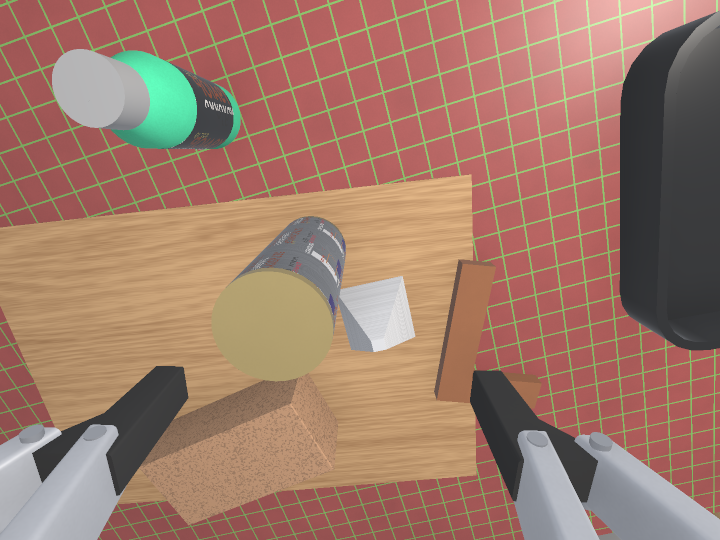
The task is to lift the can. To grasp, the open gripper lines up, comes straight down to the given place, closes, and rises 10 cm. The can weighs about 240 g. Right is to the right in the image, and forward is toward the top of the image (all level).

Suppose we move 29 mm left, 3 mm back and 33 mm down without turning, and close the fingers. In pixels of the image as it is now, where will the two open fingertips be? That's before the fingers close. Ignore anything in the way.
(154, 342) and (379, 345)

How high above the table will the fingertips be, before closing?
141 mm

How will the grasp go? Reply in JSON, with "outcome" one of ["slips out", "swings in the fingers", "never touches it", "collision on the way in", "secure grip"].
{"outcome": "never touches it"}

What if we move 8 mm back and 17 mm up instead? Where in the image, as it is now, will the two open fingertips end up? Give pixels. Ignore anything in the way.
(163, 441) and (486, 446)

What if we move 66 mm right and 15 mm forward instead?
(386, 342) and (684, 346)

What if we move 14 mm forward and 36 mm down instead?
(220, 300) and (450, 303)

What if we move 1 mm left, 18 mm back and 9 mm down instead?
(200, 410) and (456, 413)
